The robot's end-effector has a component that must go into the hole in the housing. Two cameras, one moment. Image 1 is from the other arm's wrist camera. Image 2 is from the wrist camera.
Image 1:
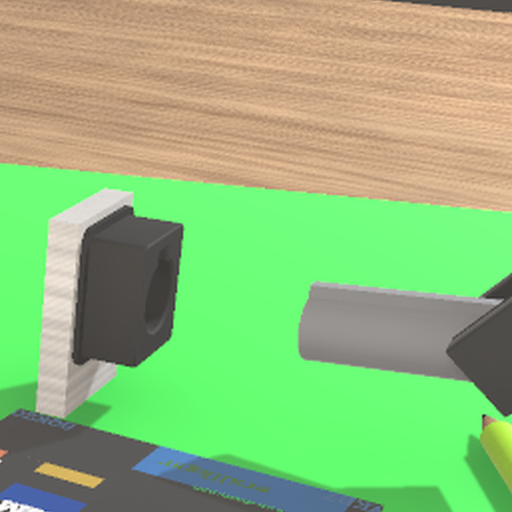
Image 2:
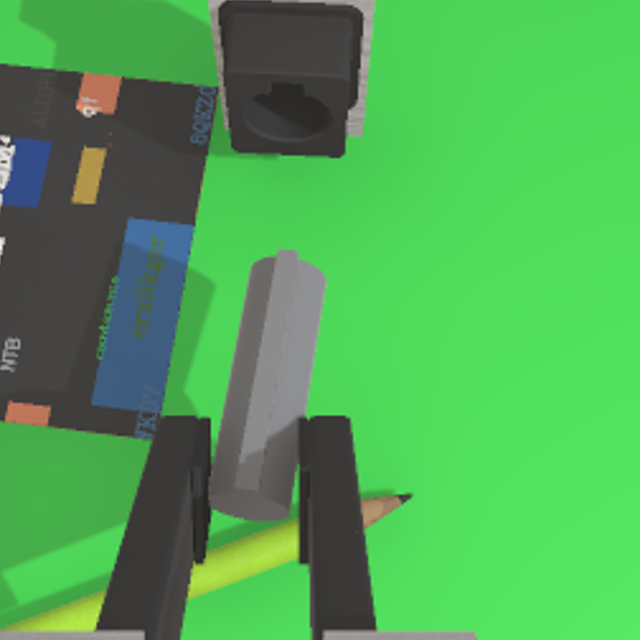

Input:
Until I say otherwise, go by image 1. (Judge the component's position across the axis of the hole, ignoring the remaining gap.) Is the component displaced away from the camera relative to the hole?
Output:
Yes
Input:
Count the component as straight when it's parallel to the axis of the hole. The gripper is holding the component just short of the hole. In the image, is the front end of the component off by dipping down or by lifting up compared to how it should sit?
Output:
down
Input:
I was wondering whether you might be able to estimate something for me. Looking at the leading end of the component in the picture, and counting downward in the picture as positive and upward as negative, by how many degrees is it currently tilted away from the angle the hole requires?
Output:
+4°
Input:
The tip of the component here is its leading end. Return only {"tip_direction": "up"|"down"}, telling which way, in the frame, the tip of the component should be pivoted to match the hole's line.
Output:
{"tip_direction": "up"}
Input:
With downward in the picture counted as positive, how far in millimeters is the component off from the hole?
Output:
+0.7 mm
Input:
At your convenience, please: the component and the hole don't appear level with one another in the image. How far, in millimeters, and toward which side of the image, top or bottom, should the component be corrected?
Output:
Toward the top, 0.7 mm
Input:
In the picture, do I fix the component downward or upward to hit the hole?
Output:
Fix it upward in the picture.
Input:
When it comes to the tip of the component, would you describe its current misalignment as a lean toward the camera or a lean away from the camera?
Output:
Away
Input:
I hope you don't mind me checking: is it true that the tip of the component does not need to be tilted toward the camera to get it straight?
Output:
No
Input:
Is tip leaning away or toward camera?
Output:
away
